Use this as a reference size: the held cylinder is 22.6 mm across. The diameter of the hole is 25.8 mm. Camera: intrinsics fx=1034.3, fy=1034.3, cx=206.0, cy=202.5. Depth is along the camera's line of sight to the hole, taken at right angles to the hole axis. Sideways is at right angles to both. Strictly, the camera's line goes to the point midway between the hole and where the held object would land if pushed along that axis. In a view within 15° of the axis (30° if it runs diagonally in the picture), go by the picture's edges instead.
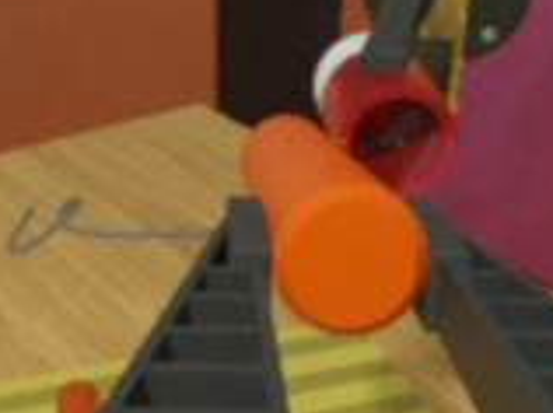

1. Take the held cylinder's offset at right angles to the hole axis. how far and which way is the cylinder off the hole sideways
29 mm left
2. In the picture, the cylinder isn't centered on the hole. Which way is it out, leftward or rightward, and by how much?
Leftward, 29 mm
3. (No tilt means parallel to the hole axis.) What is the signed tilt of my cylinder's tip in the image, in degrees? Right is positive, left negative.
-4.9°
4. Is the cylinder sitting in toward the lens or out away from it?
in
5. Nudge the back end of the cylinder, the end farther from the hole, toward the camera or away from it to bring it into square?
Away from it
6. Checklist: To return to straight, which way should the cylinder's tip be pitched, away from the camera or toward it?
The tip should be pitched 12.5° toward the camera.
